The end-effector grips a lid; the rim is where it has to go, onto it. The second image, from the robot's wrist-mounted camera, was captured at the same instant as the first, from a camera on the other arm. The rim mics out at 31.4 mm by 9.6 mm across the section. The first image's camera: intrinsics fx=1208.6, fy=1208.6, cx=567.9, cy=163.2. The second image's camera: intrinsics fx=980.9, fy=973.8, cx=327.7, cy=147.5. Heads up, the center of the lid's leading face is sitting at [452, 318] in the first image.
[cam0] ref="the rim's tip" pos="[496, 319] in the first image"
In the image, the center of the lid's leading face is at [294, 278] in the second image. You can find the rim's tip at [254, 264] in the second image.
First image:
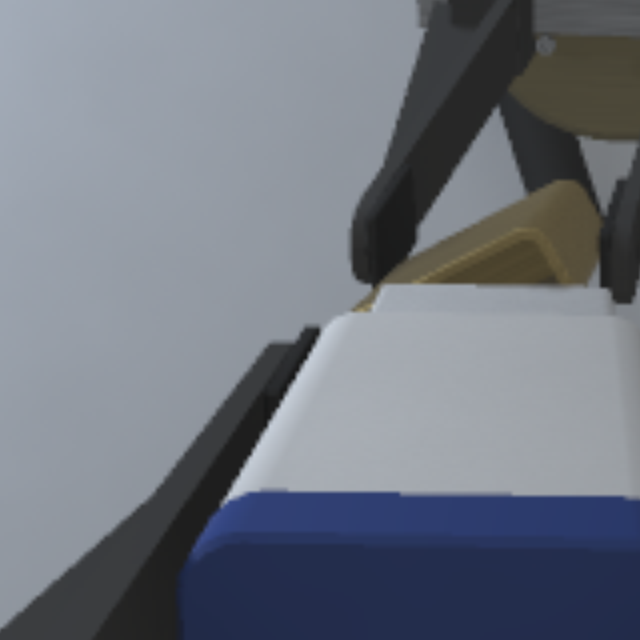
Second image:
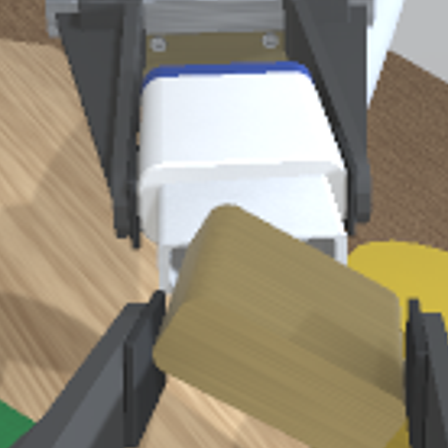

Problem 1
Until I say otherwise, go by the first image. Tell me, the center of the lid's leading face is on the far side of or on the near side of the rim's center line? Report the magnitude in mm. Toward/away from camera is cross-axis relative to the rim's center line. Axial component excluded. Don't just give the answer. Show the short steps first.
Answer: The first image: leading end at [452, 318], rim at [496, 319]
The second image: leading end at [294, 278], rim at [254, 264]
Let g be the gap along the axis, d the offset away from the first image's camera, and s the offset to the right in the first image
s ≈ -5.9 mm
In the first image it looks -0.9 mm out along the axis: 0.33 g - 0.94 d - 0.05 s = -0.9
In the second image it looks 3.4 mm out along the axis: 0.53 g + 0.84 d + 0.08 s = 3.4
Solving: g = 3.4 mm, d = 2.5 mm
Answer: Far side, 2.5 mm

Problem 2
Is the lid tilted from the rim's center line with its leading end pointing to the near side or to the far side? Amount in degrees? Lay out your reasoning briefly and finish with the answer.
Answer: Leading end at [452, 318]
20 mm back along its center line: [487, 273]
If it were straight, that would be at [464, 275]
The difference has a component of 7.7 px to the near side
At about 6.2 px/mm, that's 7.7 / 6.2 = 1.2 mm
Its back end leans asin(1.2 / 20) = 3° that way, so its leading end points to the far side
Answer: Far side, 3 degrees

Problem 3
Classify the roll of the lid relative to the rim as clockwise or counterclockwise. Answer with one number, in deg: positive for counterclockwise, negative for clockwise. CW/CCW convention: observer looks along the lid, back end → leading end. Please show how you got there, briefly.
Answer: Across its leading end, its midline runs from [427, 275] to [476, 360]
Matched to the rim, that would run from [451, 270] to [452, 365]
So it's rolled about 31° clockwise
Answer: -31

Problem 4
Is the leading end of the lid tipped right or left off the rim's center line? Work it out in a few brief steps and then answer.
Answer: Leading end at [452, 318]
20 mm back along its center line: [487, 273]
If it were straight, that would be at [464, 275]
The difference has a component of 22.5 px right
At about 6.48 px/mm, that's 22.5 / 6.48 = 3.5 mm
Its back end leans asin(3.5 / 20) = 10° that way, so its leading end points left
Answer: Left

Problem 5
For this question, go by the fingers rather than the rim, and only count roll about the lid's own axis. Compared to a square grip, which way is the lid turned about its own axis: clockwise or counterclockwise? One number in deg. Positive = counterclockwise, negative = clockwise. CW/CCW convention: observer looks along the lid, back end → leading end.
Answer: -31

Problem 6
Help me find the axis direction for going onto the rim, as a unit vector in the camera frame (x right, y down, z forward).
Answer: [0.00, 0.20, -0.98]

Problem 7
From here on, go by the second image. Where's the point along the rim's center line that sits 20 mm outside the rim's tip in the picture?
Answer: [265, 335]

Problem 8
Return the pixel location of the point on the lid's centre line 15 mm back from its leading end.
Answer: [287, 330]

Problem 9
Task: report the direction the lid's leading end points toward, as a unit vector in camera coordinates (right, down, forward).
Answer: [0.03, -0.40, 0.92]

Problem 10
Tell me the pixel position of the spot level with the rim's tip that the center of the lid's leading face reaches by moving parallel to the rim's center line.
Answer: [291, 267]

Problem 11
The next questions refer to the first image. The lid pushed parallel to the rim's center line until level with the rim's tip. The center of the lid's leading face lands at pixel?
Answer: [449, 326]

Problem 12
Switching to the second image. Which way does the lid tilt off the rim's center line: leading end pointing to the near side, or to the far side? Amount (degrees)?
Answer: Far side, 3 degrees

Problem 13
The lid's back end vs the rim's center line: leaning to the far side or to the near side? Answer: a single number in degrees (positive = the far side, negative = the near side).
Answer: -3
